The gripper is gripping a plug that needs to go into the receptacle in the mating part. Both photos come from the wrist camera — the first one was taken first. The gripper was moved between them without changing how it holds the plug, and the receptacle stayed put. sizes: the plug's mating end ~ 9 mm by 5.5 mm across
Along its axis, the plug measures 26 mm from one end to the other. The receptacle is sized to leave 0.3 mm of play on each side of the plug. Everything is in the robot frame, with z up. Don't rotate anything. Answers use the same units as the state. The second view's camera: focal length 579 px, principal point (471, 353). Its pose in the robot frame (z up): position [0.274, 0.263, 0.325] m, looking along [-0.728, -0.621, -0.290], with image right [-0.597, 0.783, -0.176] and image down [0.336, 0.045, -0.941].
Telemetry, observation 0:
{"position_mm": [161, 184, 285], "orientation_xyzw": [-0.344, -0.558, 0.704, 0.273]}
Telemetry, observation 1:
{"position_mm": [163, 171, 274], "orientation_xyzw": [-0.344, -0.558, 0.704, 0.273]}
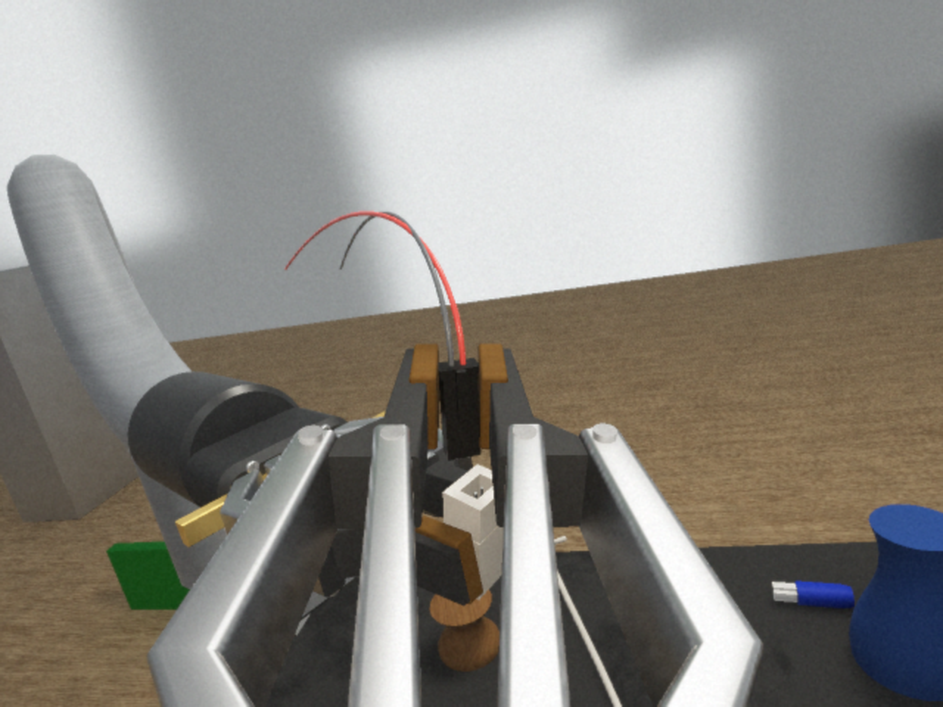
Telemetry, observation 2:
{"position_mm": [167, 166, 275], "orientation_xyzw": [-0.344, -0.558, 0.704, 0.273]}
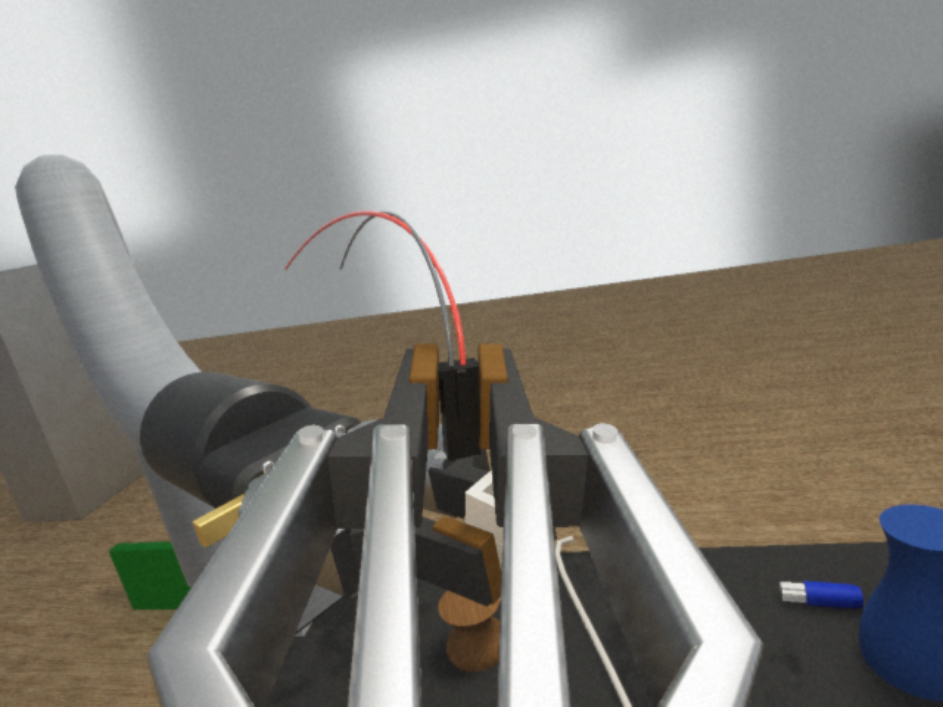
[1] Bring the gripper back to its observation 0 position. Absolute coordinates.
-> [161, 184, 285]
